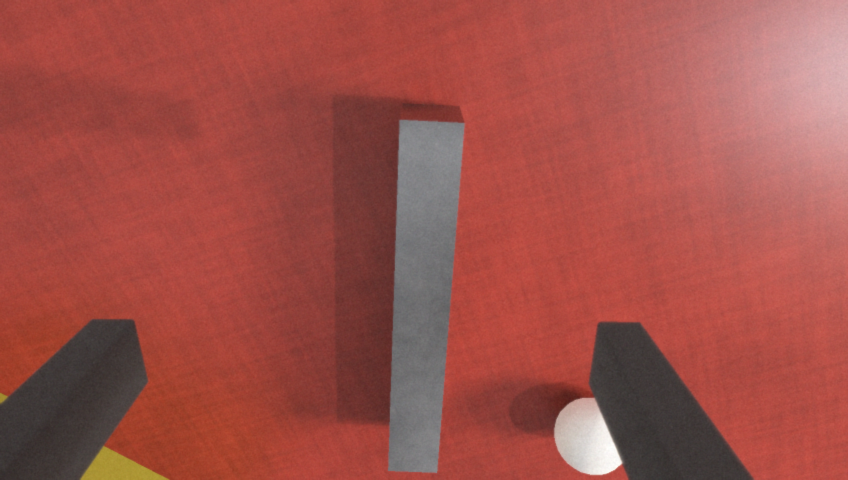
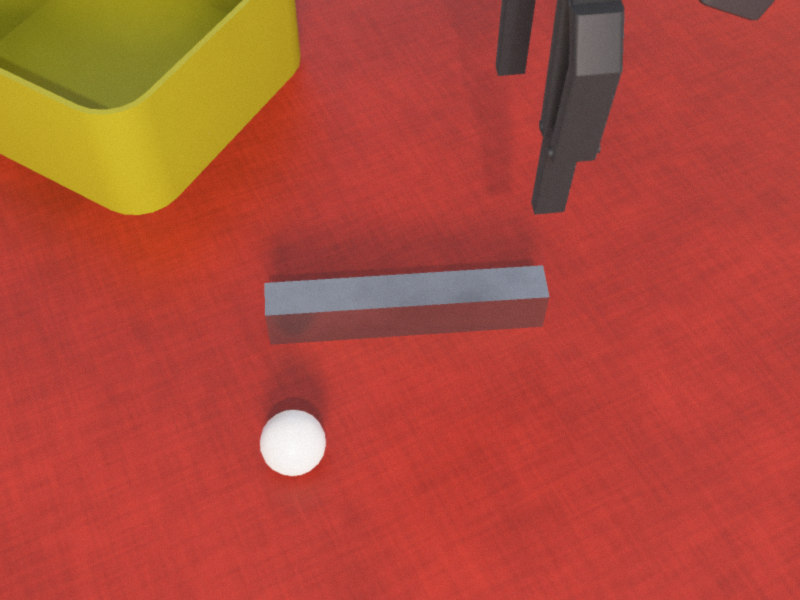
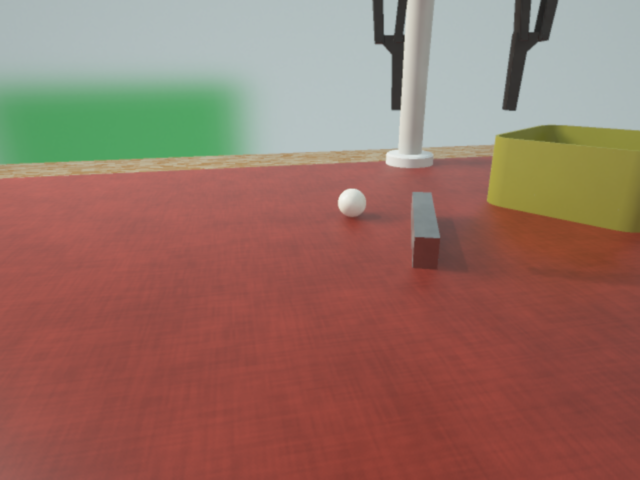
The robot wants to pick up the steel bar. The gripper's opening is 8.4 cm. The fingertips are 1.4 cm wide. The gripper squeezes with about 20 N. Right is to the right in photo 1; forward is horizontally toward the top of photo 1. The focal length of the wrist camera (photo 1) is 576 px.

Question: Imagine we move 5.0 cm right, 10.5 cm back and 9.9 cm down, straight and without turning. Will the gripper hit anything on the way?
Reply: No

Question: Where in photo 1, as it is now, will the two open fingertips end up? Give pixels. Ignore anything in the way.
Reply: [418, 423] and [619, 424]

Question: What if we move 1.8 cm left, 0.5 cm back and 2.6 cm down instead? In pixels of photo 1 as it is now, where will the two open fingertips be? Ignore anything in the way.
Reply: [120, 305] and [483, 307]

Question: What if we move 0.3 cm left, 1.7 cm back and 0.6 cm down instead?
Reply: [155, 406] and [560, 408]
